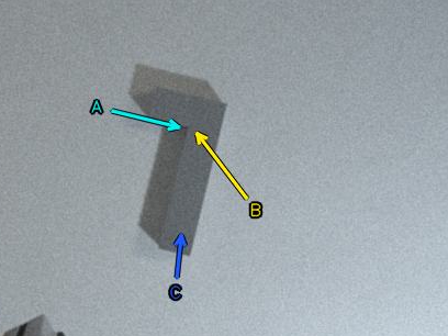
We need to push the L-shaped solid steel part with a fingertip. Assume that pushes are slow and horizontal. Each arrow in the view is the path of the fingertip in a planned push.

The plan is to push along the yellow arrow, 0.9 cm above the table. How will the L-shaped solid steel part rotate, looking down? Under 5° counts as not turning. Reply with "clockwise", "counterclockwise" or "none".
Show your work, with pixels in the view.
The push goes from (246, 197) to (197, 133).
In the view, it goes mostly up.
The center of mass is at (188, 161).
The push's line passes right of the center of mass.
Pushing up, right of the center of mass, turns it counterclockwise.
Answer: counterclockwise
